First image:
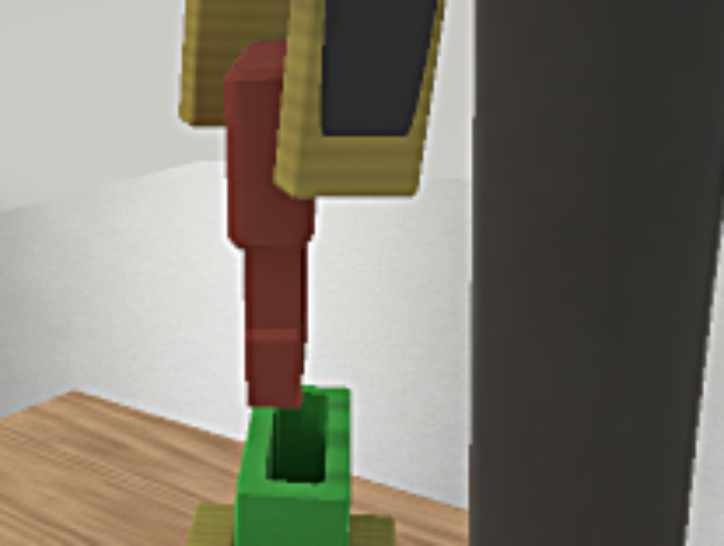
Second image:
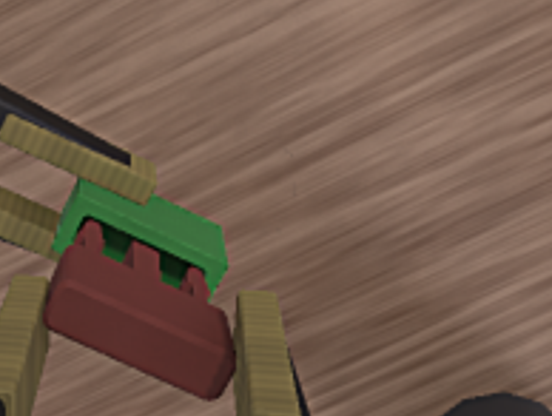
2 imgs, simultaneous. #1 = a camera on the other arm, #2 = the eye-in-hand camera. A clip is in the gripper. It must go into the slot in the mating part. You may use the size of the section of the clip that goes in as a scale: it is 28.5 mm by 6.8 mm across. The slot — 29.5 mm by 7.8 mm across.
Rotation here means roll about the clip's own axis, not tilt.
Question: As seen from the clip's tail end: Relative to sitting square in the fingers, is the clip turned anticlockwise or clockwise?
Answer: clockwise
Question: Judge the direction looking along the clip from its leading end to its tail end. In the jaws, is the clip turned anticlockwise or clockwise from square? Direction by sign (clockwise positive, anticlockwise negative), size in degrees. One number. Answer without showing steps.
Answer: -23.2
